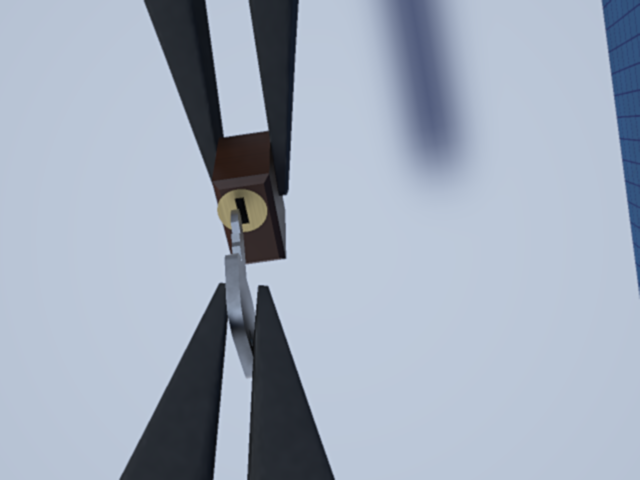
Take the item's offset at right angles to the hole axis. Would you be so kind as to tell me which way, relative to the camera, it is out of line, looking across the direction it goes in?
Toward the camera
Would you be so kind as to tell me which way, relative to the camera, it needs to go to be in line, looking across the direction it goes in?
Away from the camera
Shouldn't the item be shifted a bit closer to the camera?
No
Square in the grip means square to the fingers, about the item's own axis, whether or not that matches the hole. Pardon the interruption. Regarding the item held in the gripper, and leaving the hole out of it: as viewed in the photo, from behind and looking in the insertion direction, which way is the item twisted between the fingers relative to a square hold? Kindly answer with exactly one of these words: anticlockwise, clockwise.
anticlockwise
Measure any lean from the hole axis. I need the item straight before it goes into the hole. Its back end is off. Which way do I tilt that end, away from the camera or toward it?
Toward the camera.
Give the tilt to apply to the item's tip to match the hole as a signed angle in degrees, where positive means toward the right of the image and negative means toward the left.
+6°
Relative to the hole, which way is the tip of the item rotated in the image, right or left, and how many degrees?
Left, 6 degrees
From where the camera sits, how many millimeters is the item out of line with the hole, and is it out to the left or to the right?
1.7 mm, to the left
